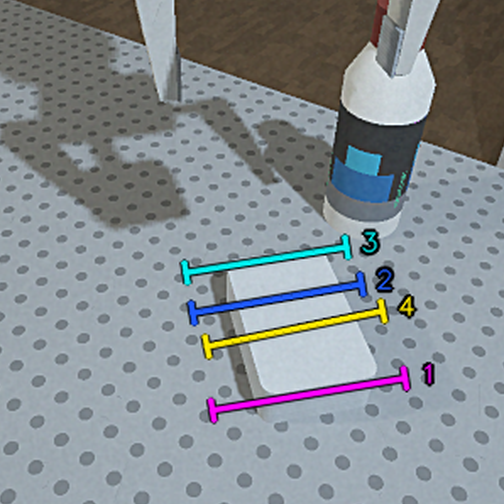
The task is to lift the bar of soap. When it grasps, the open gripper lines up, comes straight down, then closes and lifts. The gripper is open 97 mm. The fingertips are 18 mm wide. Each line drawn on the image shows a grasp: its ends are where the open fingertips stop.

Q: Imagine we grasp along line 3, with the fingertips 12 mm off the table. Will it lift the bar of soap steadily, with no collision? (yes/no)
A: no
